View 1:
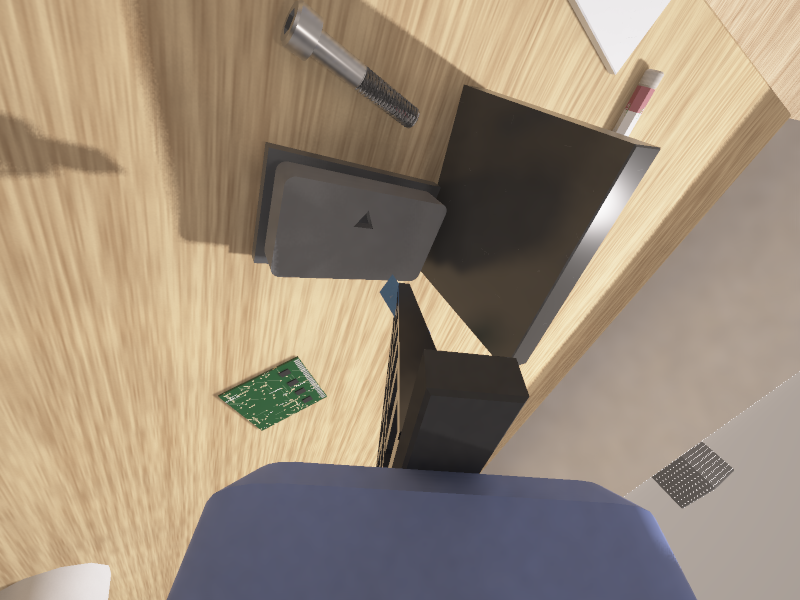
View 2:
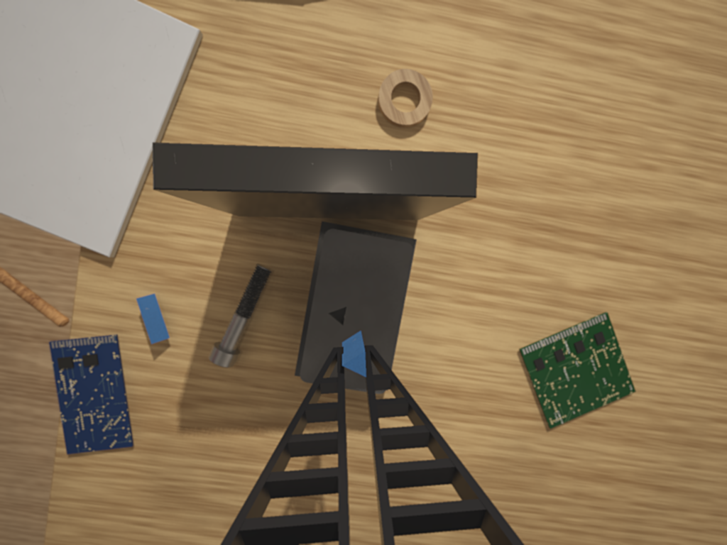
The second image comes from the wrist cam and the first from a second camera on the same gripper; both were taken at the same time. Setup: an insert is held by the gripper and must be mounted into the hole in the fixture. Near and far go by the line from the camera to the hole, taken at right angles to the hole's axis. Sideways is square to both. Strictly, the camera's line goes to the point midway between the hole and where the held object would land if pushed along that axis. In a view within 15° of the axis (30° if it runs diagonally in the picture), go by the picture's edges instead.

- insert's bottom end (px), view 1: (390, 285)
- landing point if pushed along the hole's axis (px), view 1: (356, 235)
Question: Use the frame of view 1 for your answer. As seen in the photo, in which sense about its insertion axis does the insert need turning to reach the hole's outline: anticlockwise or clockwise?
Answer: clockwise
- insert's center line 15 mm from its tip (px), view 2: (356, 353)
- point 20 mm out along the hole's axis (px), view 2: (338, 322)
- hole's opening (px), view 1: (365, 222)
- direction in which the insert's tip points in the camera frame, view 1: [-0.40, -0.62, 0.67]
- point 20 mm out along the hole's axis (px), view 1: (381, 243)
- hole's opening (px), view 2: (339, 315)
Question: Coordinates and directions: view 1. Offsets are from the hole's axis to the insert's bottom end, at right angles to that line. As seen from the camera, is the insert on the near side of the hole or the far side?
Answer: far
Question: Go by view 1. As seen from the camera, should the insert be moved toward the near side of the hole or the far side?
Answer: near
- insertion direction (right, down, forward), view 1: [-0.43, -0.62, 0.66]
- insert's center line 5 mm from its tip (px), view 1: (395, 292)
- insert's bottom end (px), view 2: (354, 341)
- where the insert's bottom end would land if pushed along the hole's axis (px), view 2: (352, 322)
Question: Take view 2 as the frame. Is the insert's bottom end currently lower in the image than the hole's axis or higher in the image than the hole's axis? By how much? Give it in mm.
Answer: 4 mm lower
